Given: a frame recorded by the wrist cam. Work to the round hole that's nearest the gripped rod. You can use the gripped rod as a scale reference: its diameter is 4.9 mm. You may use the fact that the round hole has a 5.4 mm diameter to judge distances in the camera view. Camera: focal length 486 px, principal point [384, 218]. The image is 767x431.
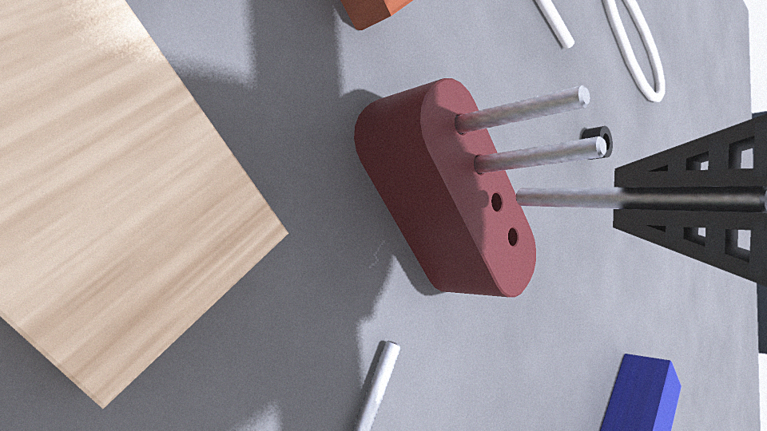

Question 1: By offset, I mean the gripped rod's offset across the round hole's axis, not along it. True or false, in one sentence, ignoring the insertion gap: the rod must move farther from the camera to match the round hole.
True, it must move farther from the camera.
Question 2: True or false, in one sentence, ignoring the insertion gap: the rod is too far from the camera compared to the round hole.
False, it is not too far from the camera.
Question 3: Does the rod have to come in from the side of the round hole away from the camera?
No
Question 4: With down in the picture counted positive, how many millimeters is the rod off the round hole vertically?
-0.9 mm
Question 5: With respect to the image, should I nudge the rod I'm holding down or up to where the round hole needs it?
down
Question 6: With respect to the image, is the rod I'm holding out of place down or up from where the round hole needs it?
up
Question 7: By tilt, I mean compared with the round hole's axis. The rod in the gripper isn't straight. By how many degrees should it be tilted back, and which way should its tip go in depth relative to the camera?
5.5°, tip toward the camera
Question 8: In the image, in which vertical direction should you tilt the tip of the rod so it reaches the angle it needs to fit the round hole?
Down
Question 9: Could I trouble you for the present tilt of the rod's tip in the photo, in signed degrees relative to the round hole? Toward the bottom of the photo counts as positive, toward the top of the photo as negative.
-4.5°
